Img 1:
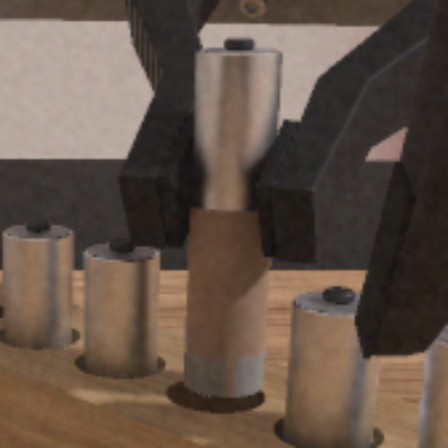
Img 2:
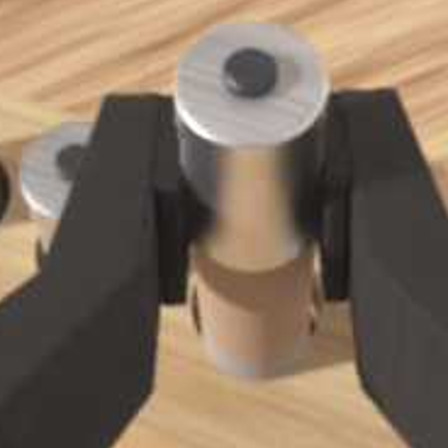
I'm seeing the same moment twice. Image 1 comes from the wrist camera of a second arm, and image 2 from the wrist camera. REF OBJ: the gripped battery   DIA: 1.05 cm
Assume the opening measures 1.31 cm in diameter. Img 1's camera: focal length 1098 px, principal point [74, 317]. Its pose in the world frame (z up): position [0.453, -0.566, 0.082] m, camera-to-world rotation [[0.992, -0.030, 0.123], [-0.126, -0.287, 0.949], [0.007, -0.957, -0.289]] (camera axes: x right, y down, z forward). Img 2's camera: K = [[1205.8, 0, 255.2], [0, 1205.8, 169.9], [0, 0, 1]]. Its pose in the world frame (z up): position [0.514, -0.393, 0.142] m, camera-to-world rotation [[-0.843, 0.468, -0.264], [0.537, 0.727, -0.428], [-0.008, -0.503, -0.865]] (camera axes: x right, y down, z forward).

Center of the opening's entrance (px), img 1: [215, 394]
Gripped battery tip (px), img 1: [222, 386]
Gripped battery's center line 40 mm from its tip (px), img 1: [237, 83]
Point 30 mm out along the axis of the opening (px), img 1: [226, 168]
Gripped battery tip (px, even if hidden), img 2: [255, 331]
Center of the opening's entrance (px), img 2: [255, 302]
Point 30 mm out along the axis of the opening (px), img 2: [252, 147]
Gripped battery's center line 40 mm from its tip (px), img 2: [251, 111]
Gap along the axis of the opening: 0 mm
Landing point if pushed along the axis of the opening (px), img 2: [255, 332]
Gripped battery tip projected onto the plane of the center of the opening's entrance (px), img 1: [222, 387]
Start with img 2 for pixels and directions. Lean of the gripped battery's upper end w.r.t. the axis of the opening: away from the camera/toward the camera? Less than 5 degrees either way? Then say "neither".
neither
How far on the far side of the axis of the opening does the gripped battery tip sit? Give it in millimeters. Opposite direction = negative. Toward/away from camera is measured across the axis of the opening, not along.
-3
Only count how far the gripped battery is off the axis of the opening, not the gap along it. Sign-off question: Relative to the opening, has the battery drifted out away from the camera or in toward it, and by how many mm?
In toward the camera, 3 mm
